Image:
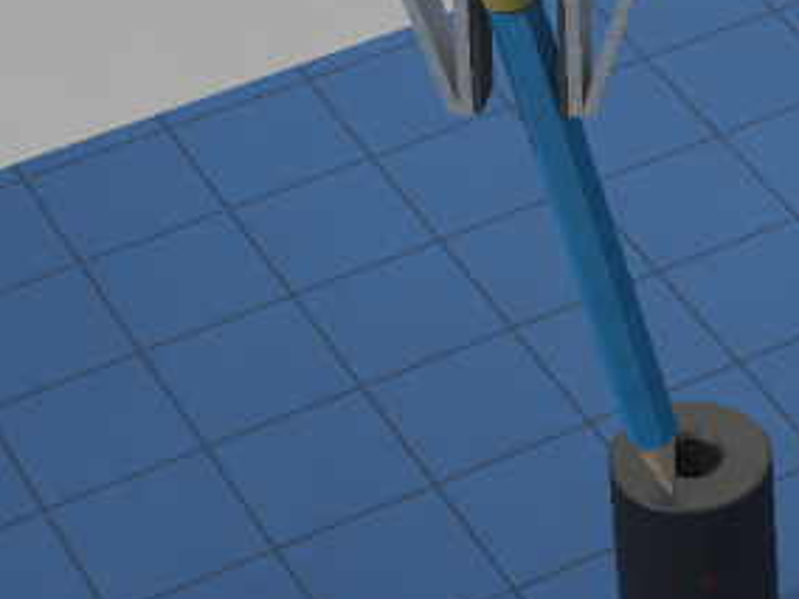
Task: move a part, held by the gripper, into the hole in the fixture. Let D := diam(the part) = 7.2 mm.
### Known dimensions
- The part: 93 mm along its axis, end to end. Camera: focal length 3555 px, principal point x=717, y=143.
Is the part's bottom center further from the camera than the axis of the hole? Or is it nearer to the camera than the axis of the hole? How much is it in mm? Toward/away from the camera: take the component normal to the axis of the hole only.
7.6 mm nearer
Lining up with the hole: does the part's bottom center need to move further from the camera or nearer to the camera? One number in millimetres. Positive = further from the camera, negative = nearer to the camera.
7.6
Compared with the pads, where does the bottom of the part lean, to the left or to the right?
Right
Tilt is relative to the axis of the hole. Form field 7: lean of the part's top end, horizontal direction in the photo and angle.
Left, 11°
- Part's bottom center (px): x=672, y=491
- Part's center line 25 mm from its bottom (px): x=628, y=356
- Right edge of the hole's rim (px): x=719, y=452
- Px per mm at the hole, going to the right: 7.2
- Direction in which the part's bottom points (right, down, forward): [0.23, 0.78, 0.59]
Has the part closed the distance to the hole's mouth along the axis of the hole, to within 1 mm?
Yes
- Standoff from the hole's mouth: 0.2 mm
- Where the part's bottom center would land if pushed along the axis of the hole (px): x=672, y=493
